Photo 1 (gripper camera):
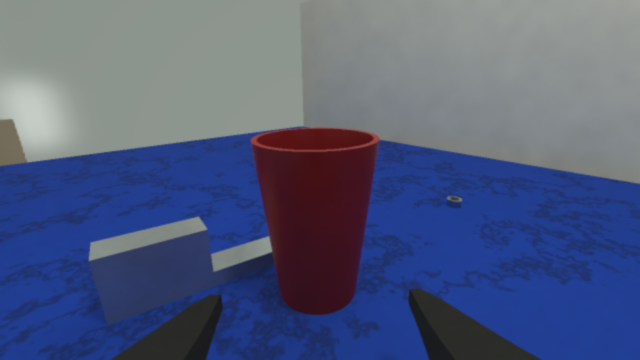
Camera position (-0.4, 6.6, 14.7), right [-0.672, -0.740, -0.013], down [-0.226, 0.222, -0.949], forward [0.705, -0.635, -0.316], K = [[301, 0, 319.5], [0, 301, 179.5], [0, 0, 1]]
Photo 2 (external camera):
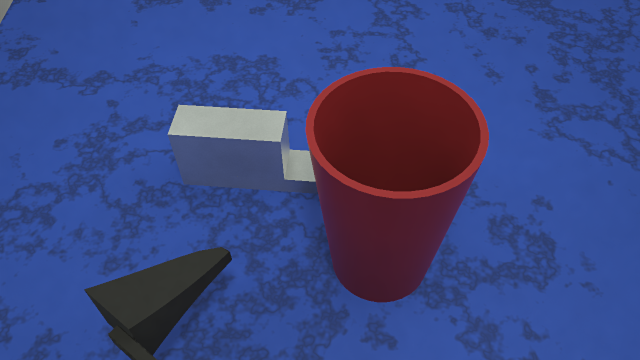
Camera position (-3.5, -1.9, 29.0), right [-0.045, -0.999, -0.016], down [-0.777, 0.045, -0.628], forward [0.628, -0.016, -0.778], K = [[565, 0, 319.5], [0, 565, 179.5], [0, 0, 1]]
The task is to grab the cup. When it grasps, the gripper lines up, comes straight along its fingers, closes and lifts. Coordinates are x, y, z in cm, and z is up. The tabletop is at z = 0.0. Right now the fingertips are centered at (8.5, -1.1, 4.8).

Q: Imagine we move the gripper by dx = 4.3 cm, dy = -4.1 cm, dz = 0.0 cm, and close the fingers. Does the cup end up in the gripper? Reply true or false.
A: true
